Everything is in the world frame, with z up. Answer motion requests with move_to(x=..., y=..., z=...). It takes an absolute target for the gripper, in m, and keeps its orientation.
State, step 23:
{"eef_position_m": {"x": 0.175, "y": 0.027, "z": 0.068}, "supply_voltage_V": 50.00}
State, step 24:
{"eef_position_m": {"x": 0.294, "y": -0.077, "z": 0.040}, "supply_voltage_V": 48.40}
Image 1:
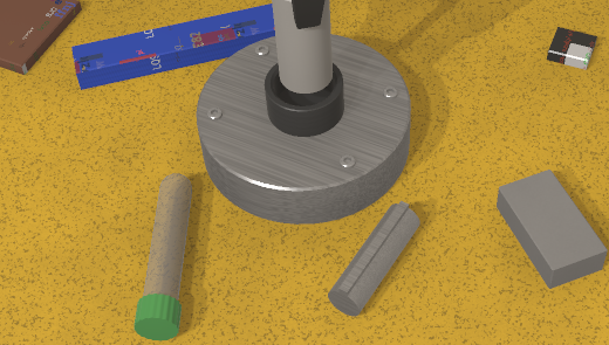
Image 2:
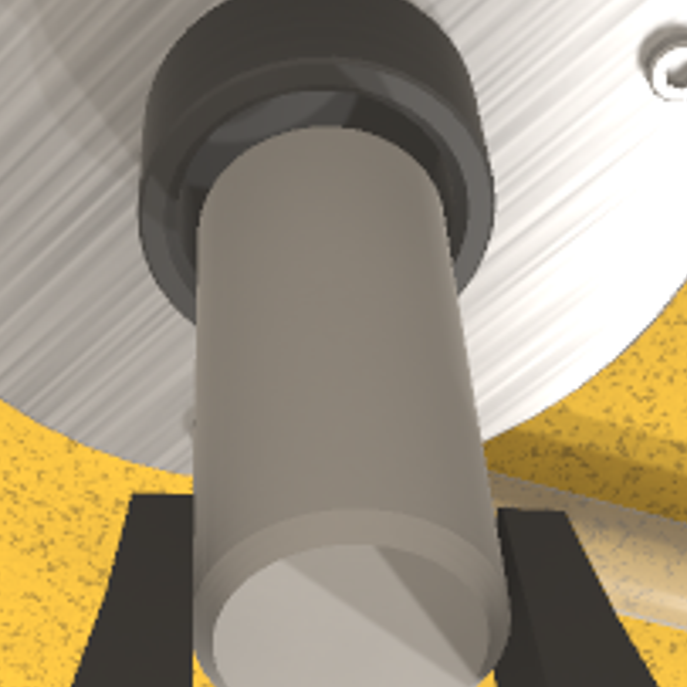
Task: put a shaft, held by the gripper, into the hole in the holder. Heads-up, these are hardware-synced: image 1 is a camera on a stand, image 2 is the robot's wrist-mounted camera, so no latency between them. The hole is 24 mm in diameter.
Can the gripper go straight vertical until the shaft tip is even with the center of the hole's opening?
move_to(x=0.294, y=-0.077, z=0.038)
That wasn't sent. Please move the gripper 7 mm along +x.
move_to(x=0.301, y=-0.077, z=0.040)
